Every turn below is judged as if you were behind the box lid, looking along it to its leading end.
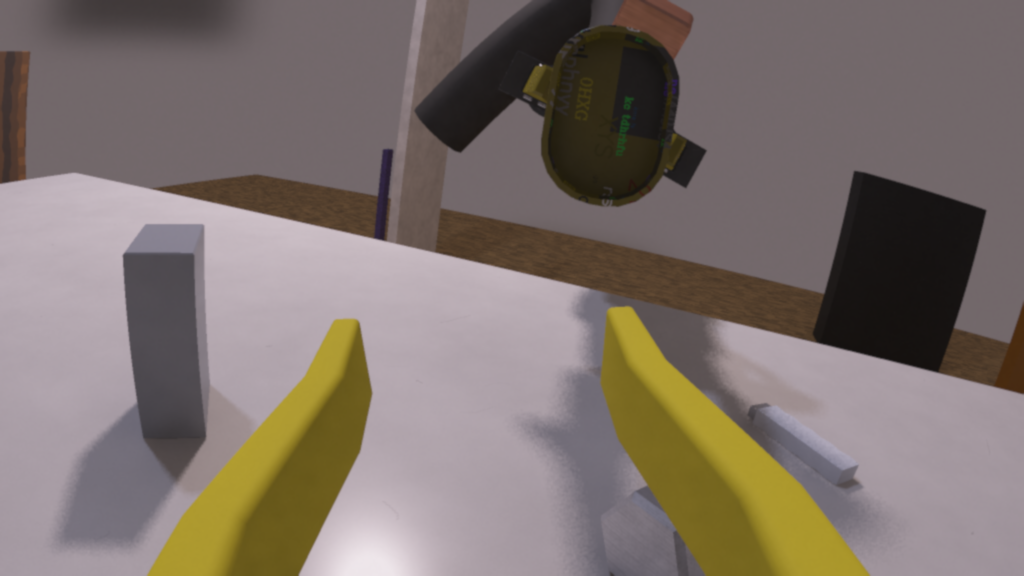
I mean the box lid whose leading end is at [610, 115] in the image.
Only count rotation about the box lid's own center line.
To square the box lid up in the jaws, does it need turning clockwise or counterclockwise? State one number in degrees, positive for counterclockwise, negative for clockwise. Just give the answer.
18
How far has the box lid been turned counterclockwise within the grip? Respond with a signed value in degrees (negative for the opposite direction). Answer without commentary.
-18
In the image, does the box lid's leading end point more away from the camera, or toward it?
toward
